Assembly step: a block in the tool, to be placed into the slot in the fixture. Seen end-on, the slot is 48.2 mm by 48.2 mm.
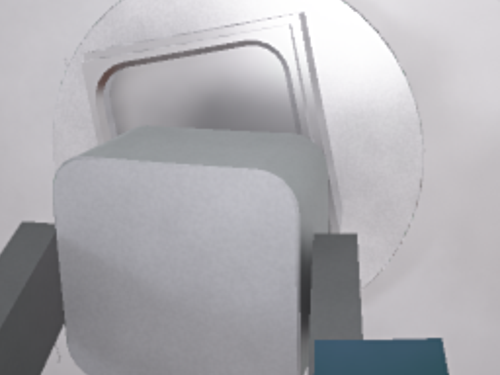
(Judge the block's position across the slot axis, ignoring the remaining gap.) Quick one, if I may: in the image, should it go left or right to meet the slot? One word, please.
left

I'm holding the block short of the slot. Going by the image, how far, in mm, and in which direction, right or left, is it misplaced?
9.9 mm, right

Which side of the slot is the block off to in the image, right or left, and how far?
Right, 9.9 mm

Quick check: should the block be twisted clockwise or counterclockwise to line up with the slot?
counterclockwise

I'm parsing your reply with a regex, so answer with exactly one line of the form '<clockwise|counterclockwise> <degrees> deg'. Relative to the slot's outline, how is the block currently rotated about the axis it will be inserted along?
clockwise 11 deg

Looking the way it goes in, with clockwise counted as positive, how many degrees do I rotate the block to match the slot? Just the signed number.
-11

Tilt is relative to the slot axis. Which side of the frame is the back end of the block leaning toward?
Left

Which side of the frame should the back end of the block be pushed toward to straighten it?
Right

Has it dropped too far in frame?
Yes

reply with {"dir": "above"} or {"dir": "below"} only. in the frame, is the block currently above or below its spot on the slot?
{"dir": "below"}

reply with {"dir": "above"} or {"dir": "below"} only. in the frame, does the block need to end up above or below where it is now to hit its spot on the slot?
{"dir": "above"}
